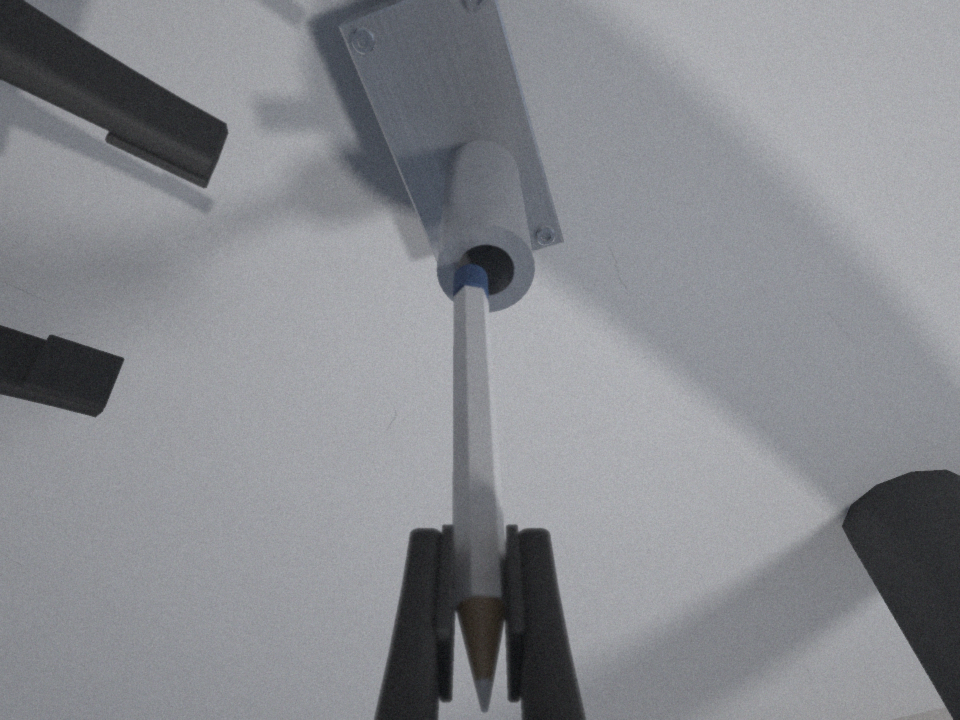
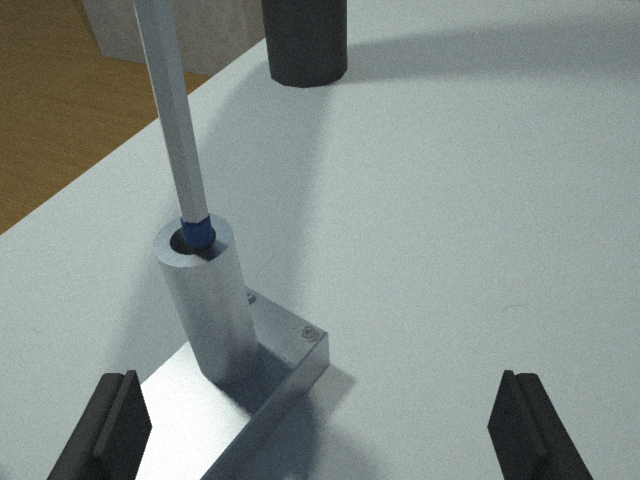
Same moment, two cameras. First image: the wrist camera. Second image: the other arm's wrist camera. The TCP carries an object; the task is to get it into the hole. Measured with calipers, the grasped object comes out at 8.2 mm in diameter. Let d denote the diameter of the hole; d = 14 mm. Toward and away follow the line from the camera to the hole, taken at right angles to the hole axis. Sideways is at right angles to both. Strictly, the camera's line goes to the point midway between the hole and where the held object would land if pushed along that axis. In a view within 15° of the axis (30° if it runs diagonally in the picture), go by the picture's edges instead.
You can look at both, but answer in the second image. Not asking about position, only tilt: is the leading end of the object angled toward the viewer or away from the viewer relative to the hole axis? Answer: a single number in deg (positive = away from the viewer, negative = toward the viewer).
-2
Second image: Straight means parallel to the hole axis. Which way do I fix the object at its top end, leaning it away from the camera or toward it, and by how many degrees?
Toward the camera, 2°
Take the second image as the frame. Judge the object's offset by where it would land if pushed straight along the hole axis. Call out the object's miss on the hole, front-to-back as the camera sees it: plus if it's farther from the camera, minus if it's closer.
-3 mm
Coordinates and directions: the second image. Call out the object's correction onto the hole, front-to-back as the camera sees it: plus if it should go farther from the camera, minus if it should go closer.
+3 mm
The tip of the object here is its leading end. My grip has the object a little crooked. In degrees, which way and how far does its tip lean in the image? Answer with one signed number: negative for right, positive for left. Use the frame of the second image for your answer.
4°
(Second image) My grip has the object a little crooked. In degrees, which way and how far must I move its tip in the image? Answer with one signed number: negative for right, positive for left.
-4°
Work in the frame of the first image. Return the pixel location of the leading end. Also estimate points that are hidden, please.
(470, 276)
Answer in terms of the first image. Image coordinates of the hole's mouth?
(485, 270)
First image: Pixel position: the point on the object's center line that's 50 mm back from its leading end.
(475, 428)
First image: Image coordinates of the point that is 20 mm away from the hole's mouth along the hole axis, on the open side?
(487, 315)
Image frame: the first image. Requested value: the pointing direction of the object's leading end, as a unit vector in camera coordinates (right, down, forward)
[-0.03, -0.65, 0.76]
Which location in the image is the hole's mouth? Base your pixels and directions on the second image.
(193, 238)
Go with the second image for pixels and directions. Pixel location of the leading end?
(199, 240)
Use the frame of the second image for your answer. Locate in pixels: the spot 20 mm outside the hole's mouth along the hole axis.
(176, 185)
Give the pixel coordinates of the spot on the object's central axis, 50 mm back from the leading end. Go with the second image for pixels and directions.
(166, 74)
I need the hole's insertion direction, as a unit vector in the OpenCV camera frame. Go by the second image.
[0.05, 0.72, 0.69]
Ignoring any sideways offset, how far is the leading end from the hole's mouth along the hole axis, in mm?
1 mm
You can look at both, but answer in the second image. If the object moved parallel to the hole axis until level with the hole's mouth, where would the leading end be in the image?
(200, 244)
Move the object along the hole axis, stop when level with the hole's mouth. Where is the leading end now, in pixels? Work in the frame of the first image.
(470, 273)
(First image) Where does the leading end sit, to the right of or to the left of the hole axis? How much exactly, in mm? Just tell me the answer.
Left, 4 mm
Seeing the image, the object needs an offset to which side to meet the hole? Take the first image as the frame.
The right
